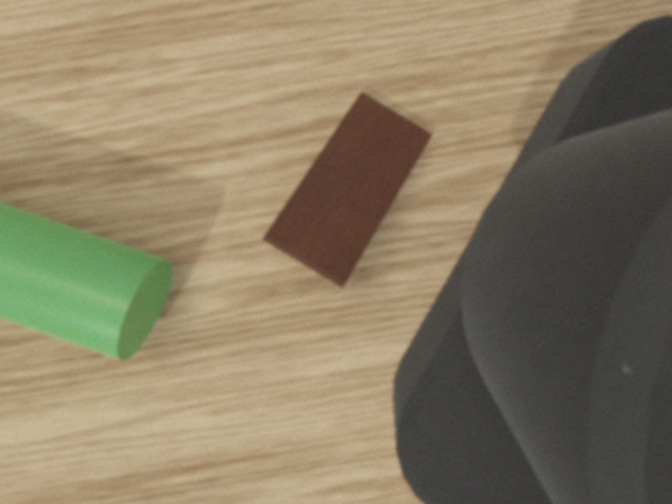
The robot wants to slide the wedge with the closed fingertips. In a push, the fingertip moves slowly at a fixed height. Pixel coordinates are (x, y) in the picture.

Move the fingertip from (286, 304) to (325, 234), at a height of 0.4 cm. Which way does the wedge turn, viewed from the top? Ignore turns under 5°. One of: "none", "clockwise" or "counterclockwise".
none

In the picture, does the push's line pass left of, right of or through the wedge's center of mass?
Through it

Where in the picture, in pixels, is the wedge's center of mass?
(341, 203)
